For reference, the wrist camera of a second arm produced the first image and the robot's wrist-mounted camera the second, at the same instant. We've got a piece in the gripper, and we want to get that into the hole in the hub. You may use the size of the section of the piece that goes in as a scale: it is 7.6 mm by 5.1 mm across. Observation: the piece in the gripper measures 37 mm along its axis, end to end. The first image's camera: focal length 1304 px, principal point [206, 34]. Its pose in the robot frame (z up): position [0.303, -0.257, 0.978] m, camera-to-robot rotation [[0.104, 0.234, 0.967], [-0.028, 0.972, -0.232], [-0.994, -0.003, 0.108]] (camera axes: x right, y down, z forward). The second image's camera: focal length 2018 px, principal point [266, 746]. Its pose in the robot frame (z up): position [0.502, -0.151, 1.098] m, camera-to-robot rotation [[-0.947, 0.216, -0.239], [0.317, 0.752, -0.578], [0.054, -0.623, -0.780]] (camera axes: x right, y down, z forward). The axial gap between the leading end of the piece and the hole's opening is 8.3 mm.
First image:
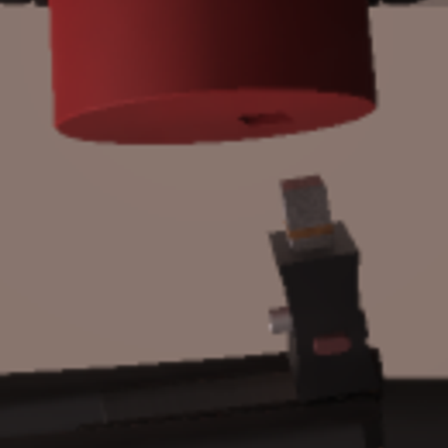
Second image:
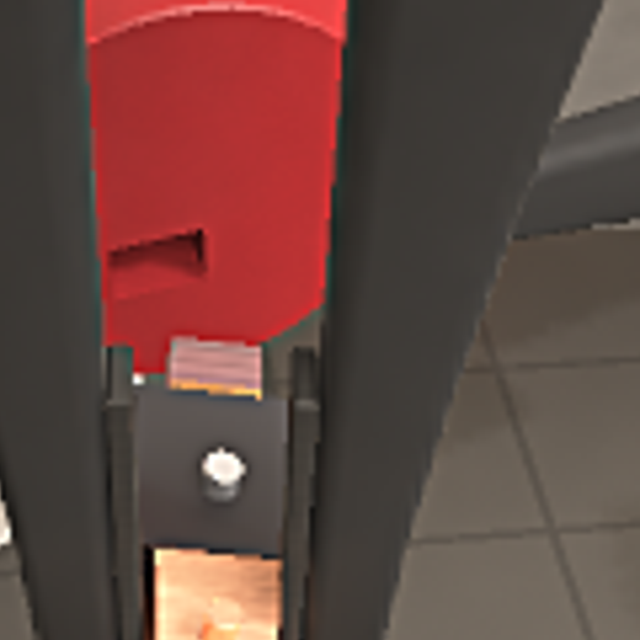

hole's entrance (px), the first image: [265, 119]
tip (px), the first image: [301, 182]
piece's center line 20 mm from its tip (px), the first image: [328, 346]
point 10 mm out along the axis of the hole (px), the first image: [272, 201]
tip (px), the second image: [212, 360]
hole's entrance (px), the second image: [158, 265]
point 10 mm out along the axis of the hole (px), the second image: [189, 348]
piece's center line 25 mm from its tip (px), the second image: [210, 607]
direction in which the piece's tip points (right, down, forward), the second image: [-0.01, -0.87, 0.49]
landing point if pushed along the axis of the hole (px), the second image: [186, 292]
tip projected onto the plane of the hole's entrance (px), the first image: [295, 113]
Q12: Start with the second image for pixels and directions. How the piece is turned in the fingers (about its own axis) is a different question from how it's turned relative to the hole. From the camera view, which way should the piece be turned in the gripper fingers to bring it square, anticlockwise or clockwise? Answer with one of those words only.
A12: anticlockwise
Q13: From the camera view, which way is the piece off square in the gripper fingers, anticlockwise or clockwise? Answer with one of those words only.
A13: clockwise
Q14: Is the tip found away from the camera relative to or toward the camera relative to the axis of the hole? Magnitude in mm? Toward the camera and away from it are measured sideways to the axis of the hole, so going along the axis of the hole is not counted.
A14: away, 4 mm
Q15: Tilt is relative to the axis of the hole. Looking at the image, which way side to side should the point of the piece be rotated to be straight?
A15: Left
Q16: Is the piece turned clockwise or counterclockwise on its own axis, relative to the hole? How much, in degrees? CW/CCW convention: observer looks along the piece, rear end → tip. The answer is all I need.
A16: clockwise, 11°
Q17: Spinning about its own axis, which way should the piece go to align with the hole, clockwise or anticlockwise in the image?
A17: It should go anticlockwise.
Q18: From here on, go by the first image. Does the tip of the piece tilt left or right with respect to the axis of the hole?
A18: left
